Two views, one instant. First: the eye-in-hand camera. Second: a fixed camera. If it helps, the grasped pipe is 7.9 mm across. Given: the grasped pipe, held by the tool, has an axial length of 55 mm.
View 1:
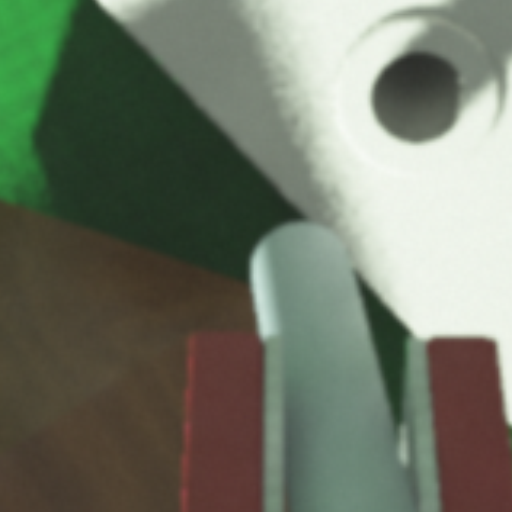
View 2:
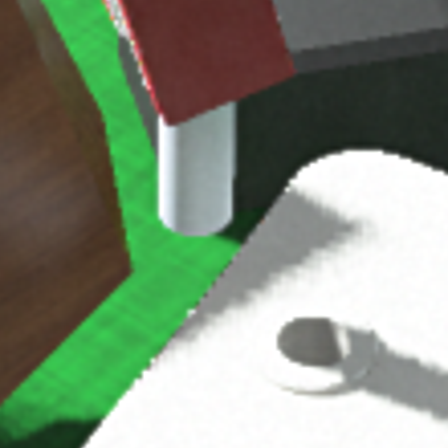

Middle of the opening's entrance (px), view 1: (417, 98)
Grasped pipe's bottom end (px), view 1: (301, 268)
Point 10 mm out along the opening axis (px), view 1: (426, 132)
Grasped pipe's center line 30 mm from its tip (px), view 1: (336, 436)
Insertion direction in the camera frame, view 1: [0.01, -0.31, 0.95]
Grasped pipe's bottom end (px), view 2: (195, 209)
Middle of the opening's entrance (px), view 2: (313, 341)
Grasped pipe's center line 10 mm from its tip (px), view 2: (196, 144)
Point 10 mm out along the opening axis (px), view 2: (317, 274)
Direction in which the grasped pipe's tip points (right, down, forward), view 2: [-0.02, 0.67, 0.74]
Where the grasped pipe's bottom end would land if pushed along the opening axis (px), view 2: (192, 300)
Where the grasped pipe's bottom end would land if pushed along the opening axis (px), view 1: (298, 214)
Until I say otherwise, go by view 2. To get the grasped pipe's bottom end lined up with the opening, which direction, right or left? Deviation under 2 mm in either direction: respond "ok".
Right
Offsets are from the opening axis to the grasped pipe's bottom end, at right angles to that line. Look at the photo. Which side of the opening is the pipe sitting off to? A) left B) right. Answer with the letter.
A
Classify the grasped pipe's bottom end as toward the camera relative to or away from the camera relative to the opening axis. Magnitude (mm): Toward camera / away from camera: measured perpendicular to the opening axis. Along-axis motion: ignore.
Away, 5.5 mm
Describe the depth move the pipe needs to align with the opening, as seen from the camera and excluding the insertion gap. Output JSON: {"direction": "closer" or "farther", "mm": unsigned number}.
{"direction": "closer", "mm": 5.5}
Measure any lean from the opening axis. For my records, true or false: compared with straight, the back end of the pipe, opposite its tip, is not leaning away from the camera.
True
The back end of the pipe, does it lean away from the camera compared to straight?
No
